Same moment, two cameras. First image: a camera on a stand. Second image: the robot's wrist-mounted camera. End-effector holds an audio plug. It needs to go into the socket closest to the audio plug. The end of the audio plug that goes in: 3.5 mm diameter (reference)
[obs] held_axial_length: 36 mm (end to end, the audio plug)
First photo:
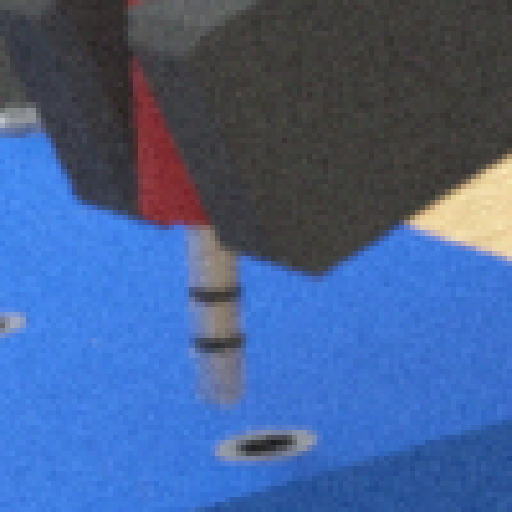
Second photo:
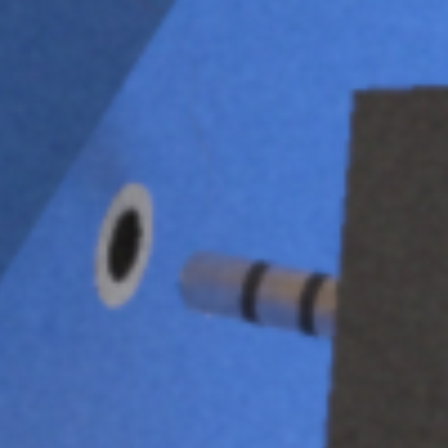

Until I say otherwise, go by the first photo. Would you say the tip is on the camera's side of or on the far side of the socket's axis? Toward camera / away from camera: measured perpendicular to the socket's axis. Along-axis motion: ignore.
Far side
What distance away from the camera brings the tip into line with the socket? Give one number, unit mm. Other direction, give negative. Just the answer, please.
-2
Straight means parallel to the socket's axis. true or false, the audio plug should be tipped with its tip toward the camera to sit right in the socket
true
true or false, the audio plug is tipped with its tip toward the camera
false
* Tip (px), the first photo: [221, 402]
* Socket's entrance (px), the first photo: [266, 445]
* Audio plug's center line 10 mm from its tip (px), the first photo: [214, 263]
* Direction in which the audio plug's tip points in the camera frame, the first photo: [-0.01, 0.96, 0.27]
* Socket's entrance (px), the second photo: [124, 245]
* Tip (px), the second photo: [188, 278]
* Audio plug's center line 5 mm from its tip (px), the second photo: [267, 294]
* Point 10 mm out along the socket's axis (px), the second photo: [291, 279]
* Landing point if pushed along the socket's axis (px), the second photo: [144, 269]
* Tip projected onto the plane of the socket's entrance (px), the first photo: [226, 440]
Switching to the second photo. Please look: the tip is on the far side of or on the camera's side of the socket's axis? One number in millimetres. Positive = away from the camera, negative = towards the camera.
3
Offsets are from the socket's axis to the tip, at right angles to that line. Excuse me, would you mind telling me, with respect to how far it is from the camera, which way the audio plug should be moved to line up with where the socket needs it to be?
Nearer the camera
